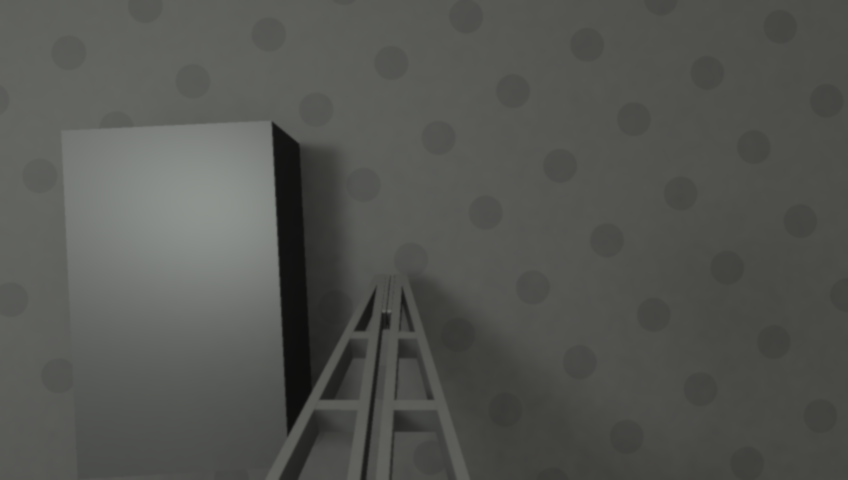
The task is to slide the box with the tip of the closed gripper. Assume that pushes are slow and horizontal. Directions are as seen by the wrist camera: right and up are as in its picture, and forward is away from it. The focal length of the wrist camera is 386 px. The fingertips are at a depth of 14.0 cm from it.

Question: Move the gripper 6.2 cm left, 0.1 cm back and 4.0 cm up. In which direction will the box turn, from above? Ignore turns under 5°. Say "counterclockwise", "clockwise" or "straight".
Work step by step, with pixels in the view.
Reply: The push goes from (391, 283) to (217, 172).
In the view, it goes mostly left.
The center of mass is at (200, 293). Projected to the push's height, it's at (205, 291).
The push's line passes above the center of mass.
Pushing left, above the center of mass, turns it counterclockwise.
Answer: counterclockwise

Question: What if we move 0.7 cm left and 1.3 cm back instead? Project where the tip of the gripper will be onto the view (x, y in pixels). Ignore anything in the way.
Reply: (365, 287)

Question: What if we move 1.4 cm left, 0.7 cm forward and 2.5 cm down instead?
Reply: (355, 348)
